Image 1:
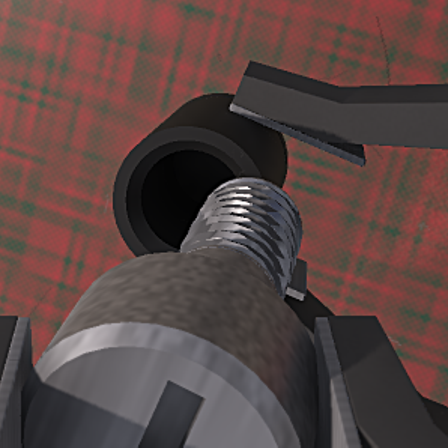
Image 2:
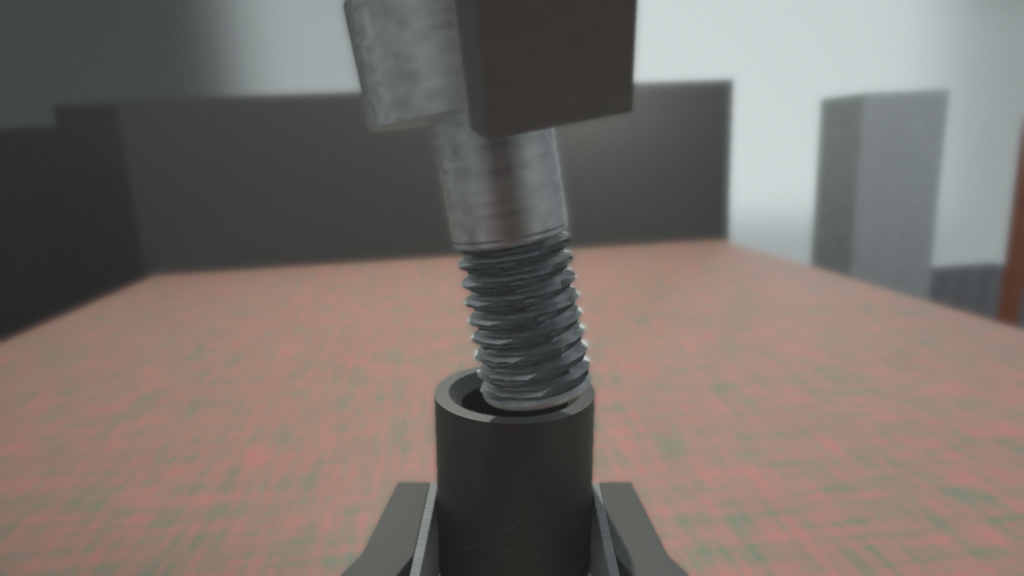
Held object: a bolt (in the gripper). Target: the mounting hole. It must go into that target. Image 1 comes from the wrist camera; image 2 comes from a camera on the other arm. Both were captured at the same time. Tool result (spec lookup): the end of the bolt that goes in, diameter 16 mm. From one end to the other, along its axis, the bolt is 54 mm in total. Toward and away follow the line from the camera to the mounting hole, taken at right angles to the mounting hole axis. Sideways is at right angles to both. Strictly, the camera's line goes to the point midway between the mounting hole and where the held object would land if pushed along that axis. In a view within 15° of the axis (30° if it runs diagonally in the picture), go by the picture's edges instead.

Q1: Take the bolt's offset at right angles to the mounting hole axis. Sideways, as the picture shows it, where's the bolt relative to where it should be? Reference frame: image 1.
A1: Too far right
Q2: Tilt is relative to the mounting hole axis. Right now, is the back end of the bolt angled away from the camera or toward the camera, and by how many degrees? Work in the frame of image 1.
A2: Away from the camera, 9.6 degrees
